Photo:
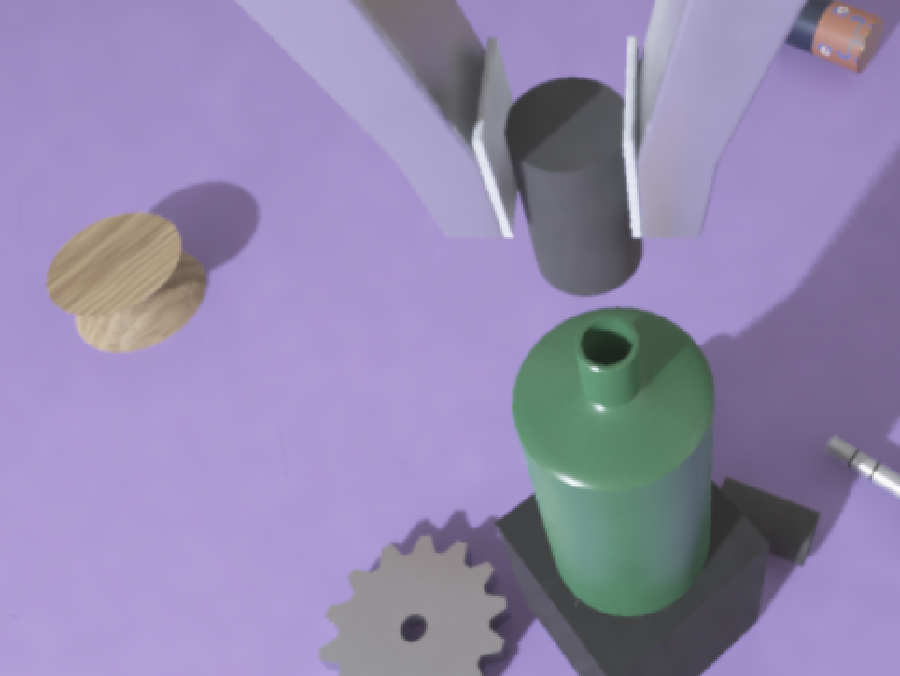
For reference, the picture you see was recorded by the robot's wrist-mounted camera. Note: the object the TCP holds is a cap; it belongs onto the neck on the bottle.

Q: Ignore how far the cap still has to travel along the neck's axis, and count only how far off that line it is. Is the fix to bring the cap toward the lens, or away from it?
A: Away from the lens, 1.7 mm.

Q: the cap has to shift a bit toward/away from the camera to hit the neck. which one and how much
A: away, 1.7 mm

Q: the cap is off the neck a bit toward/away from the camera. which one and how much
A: toward, 1.7 mm

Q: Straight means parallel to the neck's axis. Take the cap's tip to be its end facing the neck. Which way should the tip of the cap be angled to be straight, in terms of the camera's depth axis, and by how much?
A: Toward the camera, 2°

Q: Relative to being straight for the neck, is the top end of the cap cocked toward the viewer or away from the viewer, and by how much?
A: Toward the viewer, 2°

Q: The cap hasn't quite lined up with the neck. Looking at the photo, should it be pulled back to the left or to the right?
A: It should be pulled back to the right.
